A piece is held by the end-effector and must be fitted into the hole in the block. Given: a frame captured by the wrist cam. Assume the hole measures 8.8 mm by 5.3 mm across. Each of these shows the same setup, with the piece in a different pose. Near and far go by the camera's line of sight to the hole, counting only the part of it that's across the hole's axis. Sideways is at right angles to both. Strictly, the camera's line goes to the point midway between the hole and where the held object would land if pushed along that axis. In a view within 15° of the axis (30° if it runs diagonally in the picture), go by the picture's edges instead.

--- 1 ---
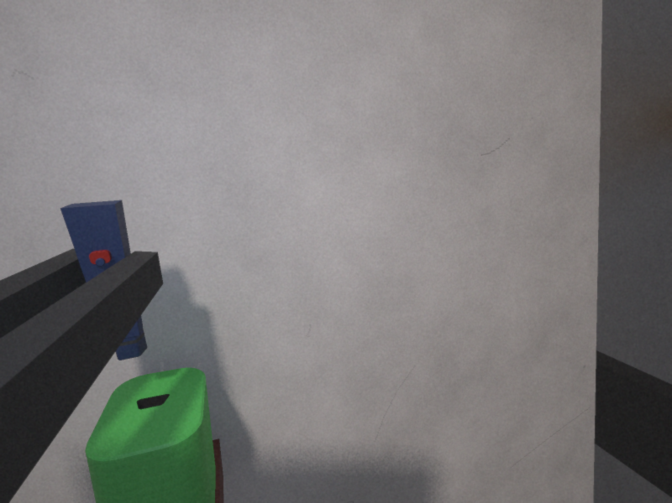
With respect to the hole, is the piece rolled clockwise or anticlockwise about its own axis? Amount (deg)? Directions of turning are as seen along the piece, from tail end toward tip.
1° anticlockwise
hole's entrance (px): [152, 401]
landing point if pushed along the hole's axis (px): [138, 403]
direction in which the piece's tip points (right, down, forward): [0.03, 0.95, 0.30]

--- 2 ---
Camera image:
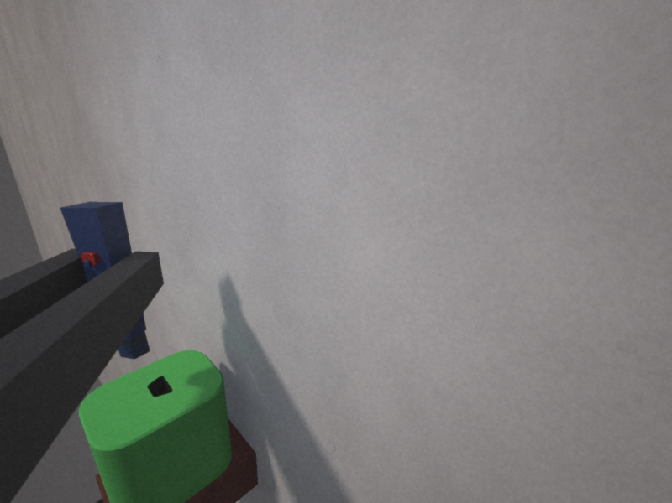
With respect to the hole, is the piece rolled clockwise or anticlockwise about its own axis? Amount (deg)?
29° anticlockwise
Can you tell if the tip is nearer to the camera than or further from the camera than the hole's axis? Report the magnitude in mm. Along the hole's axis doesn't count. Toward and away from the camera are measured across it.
0.9 mm nearer
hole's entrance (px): [159, 387]
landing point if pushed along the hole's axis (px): [143, 394]
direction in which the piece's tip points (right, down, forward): [0.04, 0.95, 0.32]

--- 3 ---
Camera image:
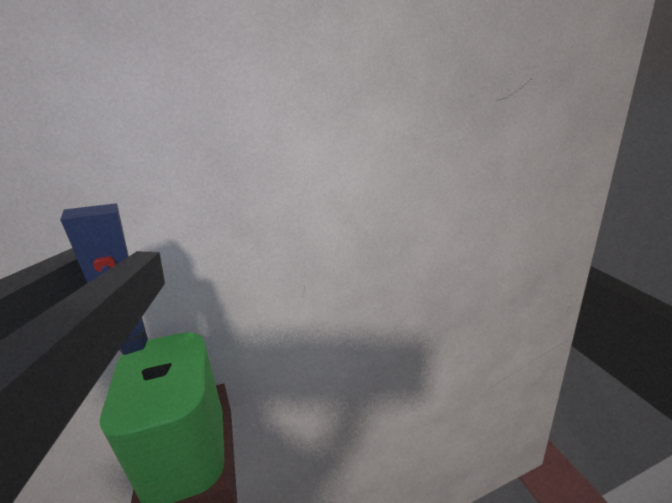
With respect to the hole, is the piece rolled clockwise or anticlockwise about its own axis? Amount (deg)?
12° anticlockwise
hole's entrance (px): [156, 371]
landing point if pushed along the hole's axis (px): [144, 375]
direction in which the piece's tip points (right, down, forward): [-0.03, 0.89, 0.45]

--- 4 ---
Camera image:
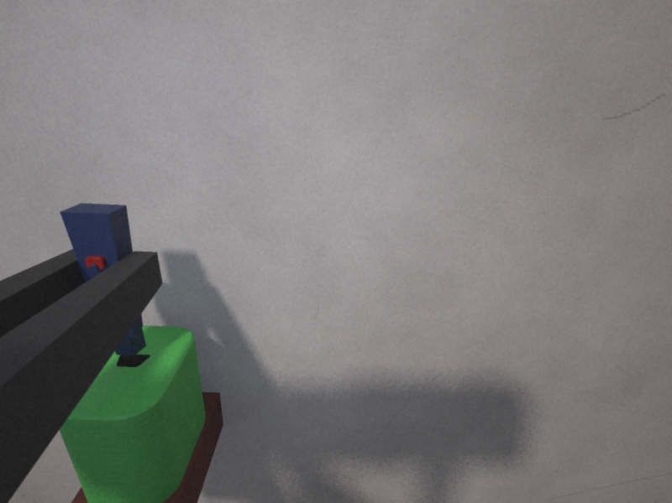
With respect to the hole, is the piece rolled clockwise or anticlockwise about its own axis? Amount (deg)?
0°
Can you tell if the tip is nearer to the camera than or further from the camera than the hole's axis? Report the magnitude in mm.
0.0 mm
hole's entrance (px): [131, 360]
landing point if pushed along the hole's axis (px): [131, 360]
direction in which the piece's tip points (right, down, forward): [-0.05, 0.91, 0.40]

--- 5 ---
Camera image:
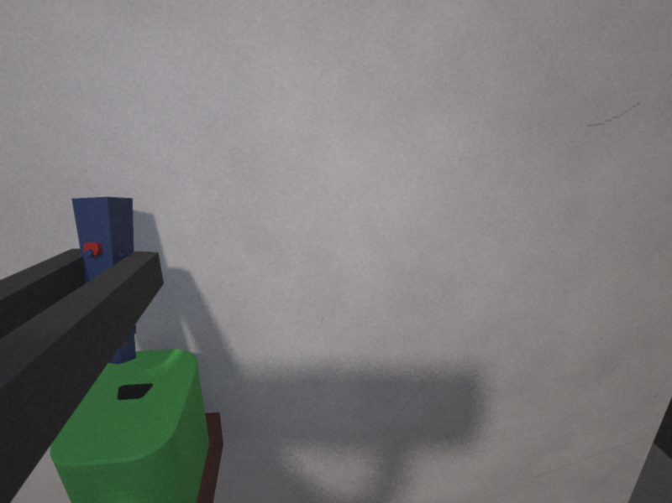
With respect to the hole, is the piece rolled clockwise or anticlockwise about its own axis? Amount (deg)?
22° clockwise
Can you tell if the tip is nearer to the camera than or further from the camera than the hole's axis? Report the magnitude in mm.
3.4 mm further
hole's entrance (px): [133, 391]
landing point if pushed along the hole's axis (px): [125, 385]
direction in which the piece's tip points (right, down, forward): [0.03, 0.99, 0.10]
